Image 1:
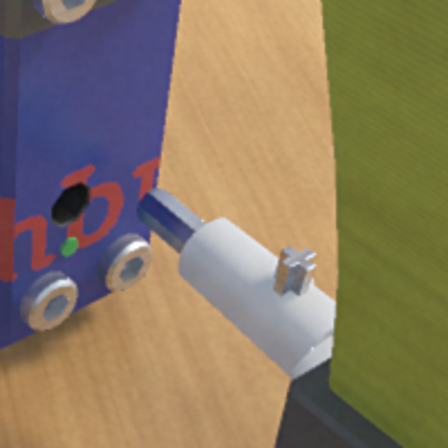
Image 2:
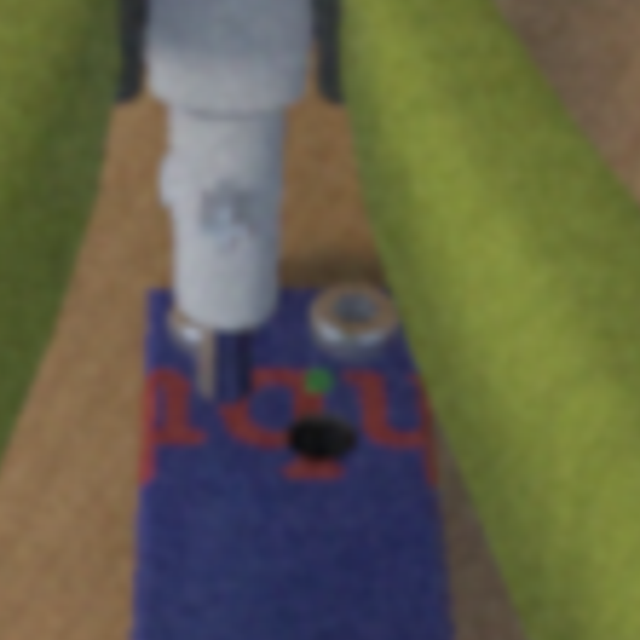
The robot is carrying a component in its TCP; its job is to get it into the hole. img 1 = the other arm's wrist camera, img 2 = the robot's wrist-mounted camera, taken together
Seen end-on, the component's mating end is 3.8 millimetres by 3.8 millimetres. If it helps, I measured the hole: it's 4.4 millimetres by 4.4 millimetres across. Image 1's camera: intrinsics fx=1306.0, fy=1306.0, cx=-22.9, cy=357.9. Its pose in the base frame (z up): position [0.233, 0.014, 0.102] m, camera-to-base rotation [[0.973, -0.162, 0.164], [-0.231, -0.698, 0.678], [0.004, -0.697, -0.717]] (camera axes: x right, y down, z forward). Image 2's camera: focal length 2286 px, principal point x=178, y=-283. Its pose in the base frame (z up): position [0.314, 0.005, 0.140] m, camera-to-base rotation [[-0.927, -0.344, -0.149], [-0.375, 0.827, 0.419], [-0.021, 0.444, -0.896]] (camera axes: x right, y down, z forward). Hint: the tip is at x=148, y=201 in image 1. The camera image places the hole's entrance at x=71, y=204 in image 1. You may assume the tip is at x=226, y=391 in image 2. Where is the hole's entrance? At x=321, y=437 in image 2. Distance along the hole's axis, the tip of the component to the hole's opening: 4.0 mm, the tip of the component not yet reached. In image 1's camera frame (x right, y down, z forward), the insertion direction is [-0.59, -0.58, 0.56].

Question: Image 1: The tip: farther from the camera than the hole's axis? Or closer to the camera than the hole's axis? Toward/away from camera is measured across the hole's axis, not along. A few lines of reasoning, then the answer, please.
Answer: Image 1: tip at x=148, y=201, hole at x=71, y=204
Image 2: tip at x=226, y=391, hole at x=321, y=437
Let g be the gap along the axis, d the offset away from image 1's camera, and s the offset downward in image 1
s ≈ -4.9 mm
In image 1 it looks 5.7 mm out along the axis: 0.81 g + 0.58 d + 0.01 s = 5.7
In image 2 it looks -6.5 mm across the axis (right is positive): -0.69 d + 0.72 s = -6.5
Solving: g = 4.0 mm, d = 4.3 mm
So: Farther

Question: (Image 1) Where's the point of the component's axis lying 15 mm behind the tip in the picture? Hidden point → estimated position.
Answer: x=255, y=291

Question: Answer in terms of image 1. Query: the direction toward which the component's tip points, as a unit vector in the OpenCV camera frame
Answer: [-0.58, -0.61, 0.54]

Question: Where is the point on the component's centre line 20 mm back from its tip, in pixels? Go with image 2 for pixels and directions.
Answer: x=227, y=146

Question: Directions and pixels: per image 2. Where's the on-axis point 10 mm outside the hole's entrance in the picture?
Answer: x=324, y=323

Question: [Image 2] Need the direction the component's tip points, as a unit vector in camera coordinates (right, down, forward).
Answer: [0.00, 0.91, 0.41]

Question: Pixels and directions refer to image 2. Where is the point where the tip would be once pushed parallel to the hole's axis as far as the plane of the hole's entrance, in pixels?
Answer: x=226, y=435

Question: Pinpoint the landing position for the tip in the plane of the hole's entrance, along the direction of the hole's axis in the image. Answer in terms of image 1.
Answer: x=122, y=181
